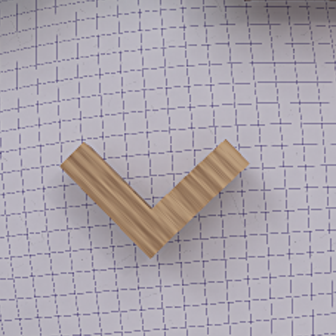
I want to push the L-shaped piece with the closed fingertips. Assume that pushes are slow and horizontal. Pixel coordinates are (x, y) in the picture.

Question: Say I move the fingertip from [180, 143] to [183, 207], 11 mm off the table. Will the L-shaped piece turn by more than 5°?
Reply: Yes.
